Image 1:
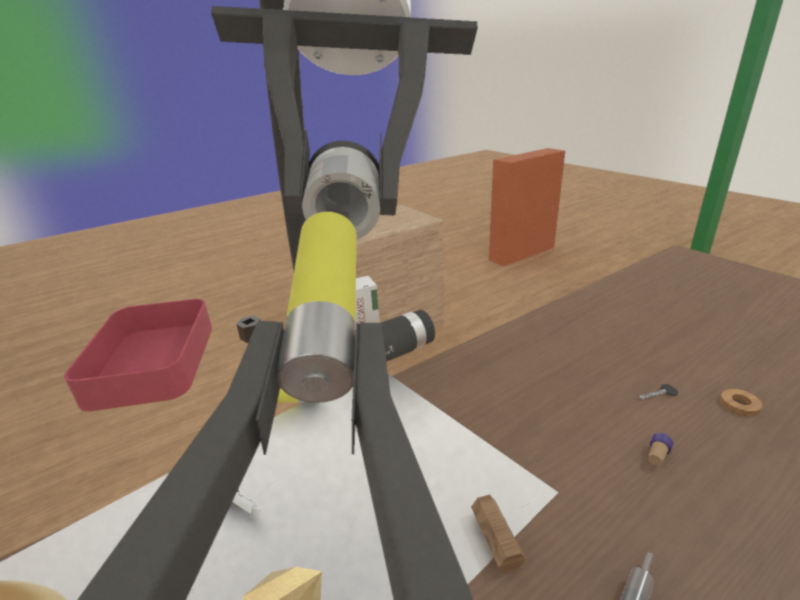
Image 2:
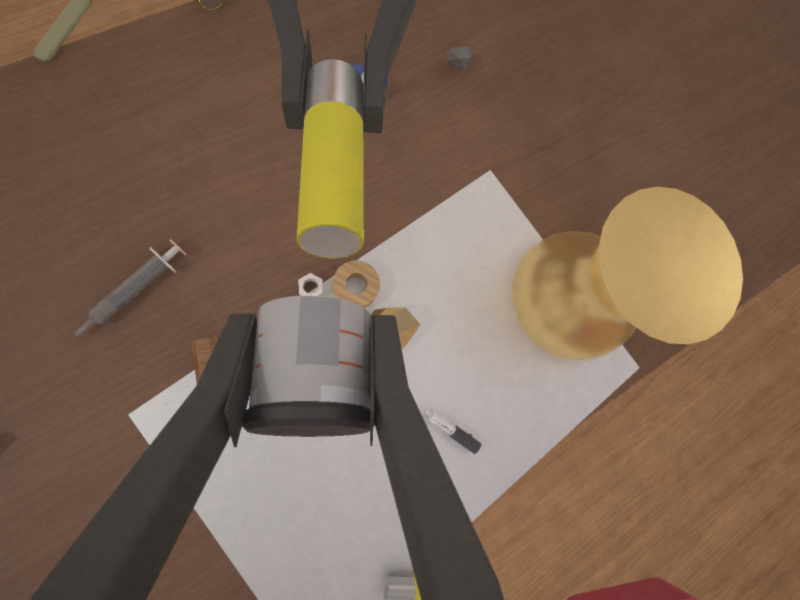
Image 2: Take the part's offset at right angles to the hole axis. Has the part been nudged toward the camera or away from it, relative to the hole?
Toward it
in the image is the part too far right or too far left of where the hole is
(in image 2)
too far right
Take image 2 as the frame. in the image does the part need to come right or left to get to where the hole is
left
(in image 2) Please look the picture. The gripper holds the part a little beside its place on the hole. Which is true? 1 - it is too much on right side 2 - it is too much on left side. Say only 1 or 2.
1
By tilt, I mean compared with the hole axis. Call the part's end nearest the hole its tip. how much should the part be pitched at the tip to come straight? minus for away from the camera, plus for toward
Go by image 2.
-3°
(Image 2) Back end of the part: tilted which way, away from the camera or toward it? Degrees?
Away from the camera, 3°
